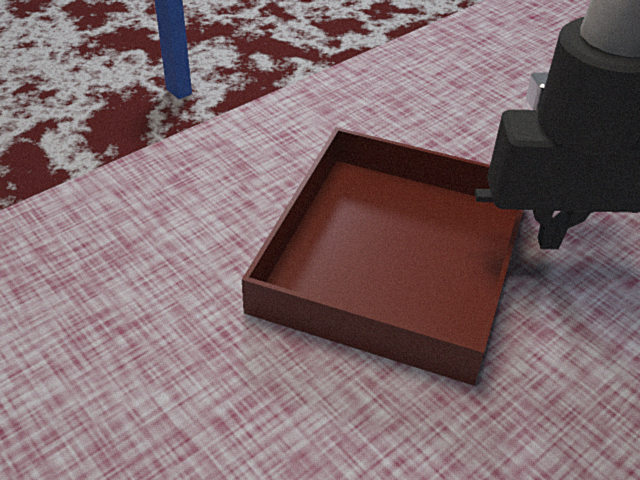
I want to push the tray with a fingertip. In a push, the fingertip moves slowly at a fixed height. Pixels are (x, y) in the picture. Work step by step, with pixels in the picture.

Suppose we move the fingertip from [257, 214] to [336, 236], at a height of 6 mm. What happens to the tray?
Center of mass: [395, 247]
Looking along the push, its line passes 1 mm right of the center of mass.
That leaves almost no lever to turn it.
Answer: It slides along with almost no turn.
